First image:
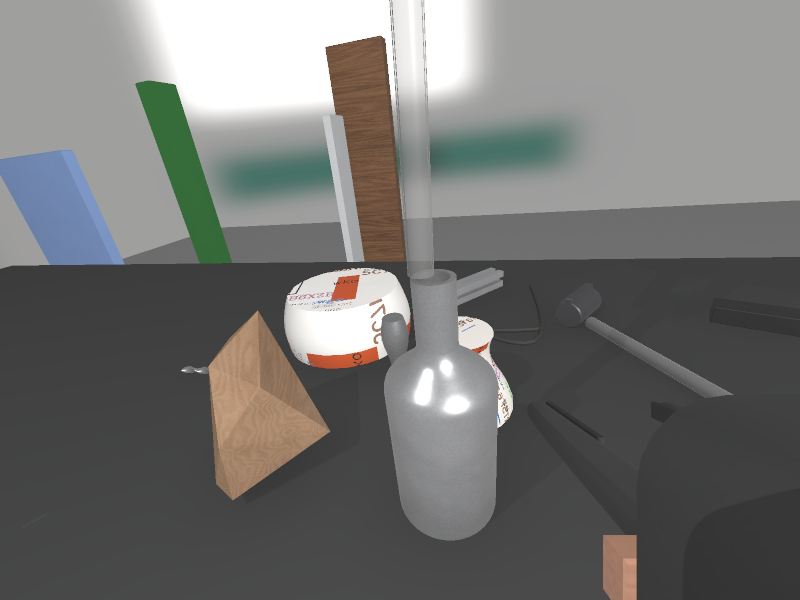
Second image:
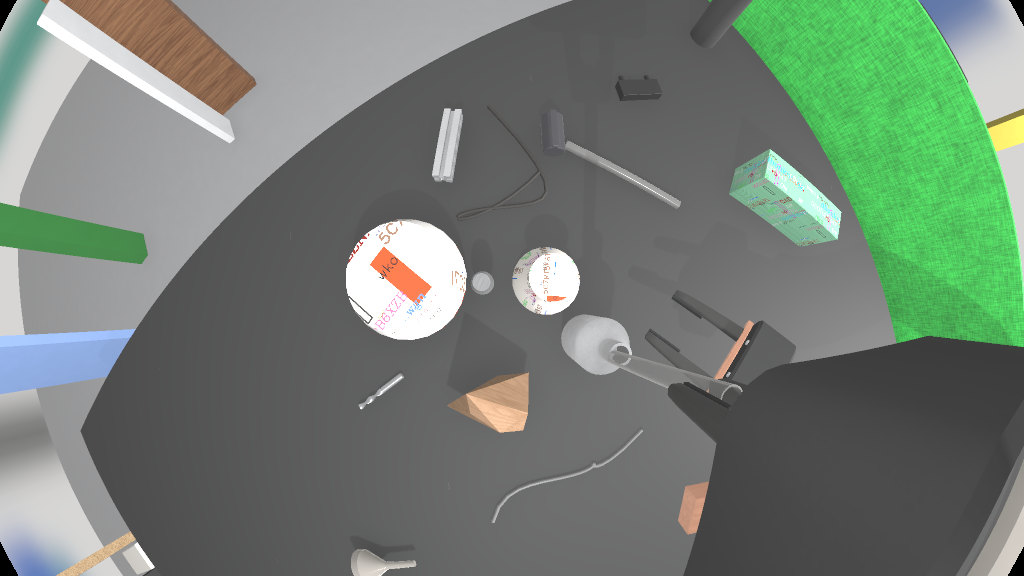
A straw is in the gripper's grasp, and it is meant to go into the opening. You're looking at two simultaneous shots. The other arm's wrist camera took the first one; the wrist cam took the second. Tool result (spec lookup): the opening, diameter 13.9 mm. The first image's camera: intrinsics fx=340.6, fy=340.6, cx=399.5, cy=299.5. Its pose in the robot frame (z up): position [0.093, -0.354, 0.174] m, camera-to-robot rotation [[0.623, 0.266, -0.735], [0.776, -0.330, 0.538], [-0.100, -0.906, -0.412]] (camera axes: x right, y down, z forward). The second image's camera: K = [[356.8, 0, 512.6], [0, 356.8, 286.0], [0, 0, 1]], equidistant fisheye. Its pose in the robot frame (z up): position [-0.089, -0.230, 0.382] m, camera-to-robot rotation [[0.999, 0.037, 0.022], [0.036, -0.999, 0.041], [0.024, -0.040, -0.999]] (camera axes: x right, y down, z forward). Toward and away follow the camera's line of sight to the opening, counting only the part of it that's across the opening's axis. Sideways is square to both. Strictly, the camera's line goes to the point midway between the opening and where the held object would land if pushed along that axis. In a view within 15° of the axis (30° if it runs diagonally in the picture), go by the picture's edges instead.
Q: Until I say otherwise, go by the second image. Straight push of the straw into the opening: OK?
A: Not yet. Swing the straw's tail end 2° down in the image, pivoting on its tip. Shift the straw 3.8 mm up in the image and 3.7 mm farther from the camera. Then guide it straight in.
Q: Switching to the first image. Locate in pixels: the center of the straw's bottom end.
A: (420, 274)
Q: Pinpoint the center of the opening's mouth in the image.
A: (433, 276)
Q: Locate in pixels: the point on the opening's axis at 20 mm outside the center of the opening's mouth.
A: (429, 226)
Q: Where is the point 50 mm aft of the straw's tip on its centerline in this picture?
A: (413, 137)
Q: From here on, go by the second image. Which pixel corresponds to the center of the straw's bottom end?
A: (614, 357)
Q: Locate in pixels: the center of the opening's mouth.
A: (620, 354)
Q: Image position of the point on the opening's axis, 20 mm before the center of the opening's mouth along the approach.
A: (629, 358)
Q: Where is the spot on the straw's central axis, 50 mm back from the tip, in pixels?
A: (637, 365)
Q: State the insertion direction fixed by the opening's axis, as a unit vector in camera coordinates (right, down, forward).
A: [-0.02, 0.04, 1.00]
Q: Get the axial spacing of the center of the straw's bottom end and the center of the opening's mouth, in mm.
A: 0.4 mm
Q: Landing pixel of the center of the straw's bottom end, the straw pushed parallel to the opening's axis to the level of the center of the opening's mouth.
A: (614, 357)
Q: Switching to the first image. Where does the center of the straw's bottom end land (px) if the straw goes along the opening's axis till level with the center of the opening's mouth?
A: (421, 275)
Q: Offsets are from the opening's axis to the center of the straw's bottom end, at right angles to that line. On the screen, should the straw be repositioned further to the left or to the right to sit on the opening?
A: It should be repositioned further to the right.
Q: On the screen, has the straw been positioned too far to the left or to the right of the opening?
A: It has been positioned too far to the left.
